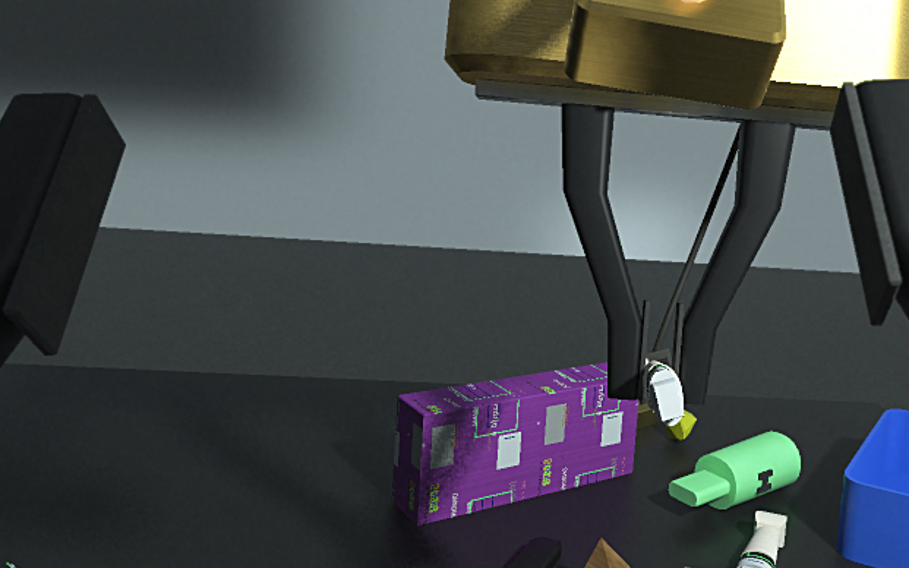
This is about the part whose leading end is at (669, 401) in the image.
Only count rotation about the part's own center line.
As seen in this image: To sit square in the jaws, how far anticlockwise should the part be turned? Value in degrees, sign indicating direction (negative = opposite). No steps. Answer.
-18
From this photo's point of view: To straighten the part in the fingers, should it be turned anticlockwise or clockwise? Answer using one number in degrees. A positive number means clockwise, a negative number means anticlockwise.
18
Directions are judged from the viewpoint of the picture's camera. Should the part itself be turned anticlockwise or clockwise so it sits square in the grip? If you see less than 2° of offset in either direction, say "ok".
clockwise
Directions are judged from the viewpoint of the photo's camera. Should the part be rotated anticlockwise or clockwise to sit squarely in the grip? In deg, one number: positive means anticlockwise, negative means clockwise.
-18
